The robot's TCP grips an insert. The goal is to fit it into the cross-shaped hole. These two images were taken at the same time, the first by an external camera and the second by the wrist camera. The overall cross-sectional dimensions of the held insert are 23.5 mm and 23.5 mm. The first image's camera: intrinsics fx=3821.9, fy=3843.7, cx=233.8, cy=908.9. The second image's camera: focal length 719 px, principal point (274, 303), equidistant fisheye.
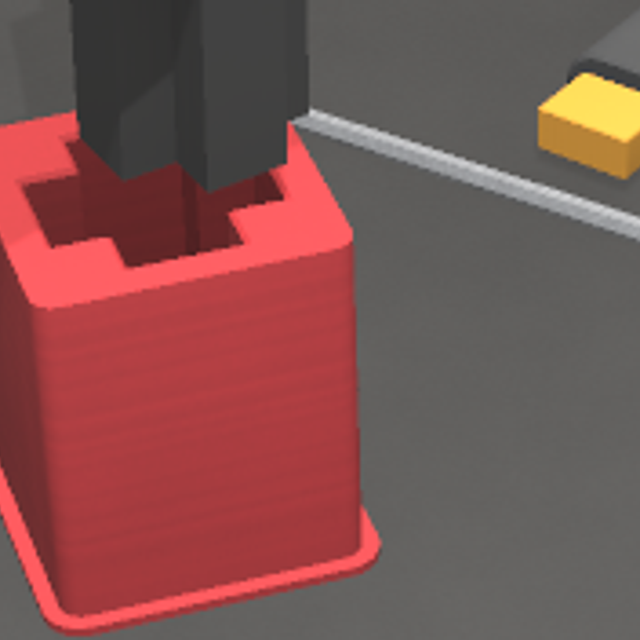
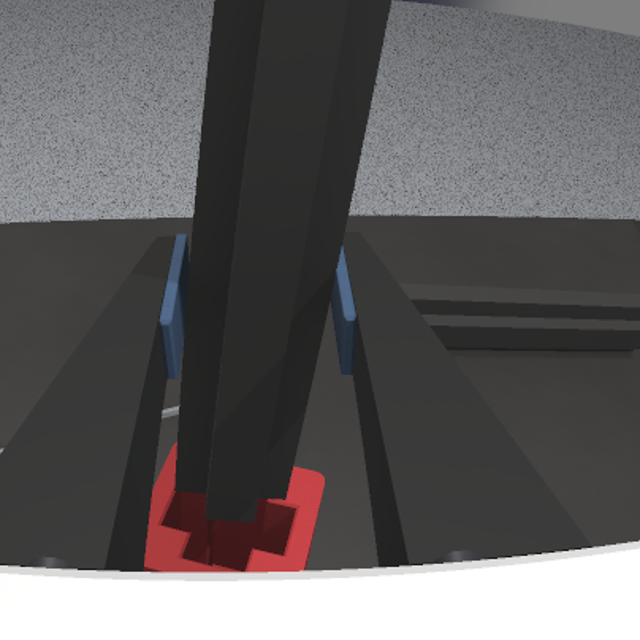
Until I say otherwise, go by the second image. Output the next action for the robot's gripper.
Tilt the insert's upper end 3 degrees left, pivoting on its tip. Twist it 14 degrees clockwise, as seen from its upper end. Move the insert 6 mm closer to the camera. Then slide it straight in.
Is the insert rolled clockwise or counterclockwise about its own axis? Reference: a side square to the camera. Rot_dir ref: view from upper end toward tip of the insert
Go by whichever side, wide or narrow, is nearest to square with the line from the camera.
counterclockwise
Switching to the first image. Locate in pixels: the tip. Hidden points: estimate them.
(193, 125)
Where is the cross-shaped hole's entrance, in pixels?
(152, 188)
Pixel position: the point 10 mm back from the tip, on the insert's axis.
(190, 46)
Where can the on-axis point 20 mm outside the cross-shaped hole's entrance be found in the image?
(141, 28)
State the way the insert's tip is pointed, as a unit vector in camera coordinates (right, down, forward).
[0.02, 0.69, 0.72]
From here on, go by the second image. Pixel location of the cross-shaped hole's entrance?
(229, 515)
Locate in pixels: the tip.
(230, 477)
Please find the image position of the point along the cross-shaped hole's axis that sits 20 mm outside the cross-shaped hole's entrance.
(234, 453)
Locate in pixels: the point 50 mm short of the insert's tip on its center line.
(258, 285)
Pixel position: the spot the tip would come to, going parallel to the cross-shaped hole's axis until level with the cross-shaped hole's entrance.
(229, 495)
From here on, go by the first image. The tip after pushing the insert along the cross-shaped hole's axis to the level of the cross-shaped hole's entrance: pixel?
(196, 171)
